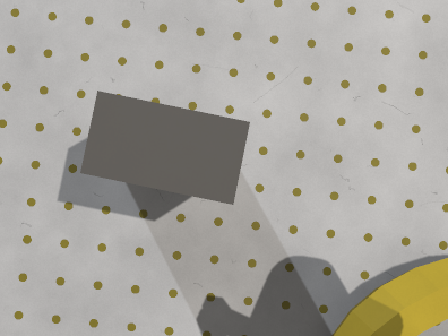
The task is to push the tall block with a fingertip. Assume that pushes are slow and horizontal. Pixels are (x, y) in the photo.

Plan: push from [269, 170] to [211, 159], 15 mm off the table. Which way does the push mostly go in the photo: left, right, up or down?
left

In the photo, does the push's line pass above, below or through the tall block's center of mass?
Through it

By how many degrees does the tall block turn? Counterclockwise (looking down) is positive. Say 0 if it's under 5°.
0
